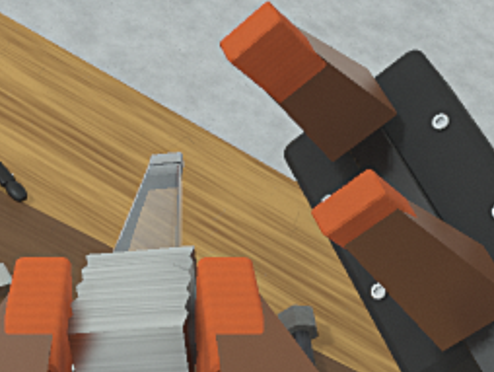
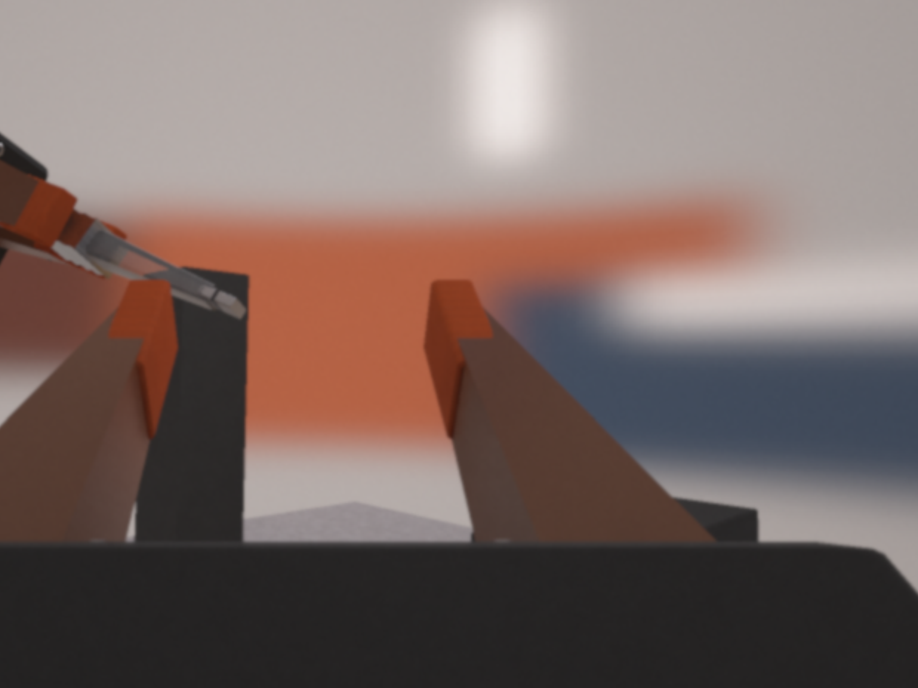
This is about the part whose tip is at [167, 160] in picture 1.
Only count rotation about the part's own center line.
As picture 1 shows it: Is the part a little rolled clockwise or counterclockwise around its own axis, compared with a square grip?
Counterclockwise
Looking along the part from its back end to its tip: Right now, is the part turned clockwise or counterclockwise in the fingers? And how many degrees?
Counterclockwise, 8°
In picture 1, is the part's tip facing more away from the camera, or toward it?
Away
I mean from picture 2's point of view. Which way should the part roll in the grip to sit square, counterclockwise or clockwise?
Counterclockwise
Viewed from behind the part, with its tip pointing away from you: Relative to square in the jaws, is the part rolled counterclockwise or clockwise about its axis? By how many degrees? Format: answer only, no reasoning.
Counterclockwise, 8°
